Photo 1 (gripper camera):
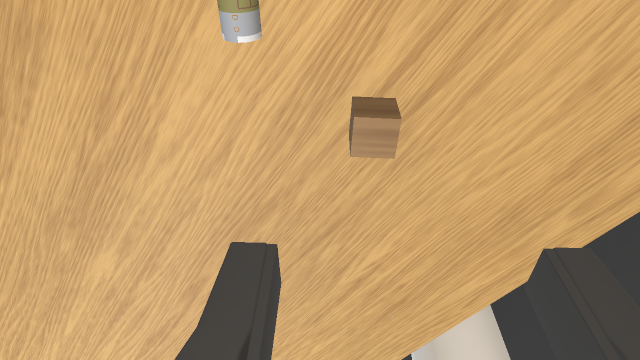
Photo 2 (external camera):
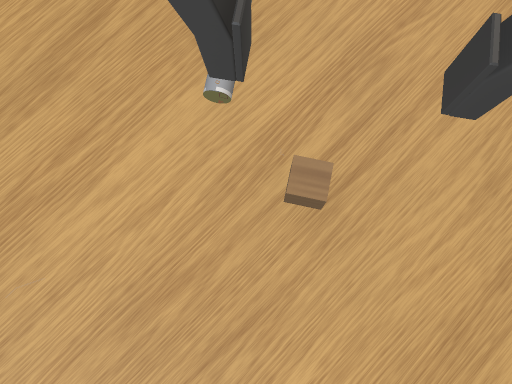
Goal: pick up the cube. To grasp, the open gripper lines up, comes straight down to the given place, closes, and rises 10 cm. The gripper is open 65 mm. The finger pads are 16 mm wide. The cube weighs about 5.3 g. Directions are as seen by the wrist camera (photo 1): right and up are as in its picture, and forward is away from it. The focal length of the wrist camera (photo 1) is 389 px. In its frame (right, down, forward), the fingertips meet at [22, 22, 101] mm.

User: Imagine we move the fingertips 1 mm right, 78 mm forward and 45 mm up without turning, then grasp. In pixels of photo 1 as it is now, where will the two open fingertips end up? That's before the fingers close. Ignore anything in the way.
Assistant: [299, 128] and [441, 130]

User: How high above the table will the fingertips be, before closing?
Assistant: 14 mm

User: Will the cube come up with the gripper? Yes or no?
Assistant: Yes
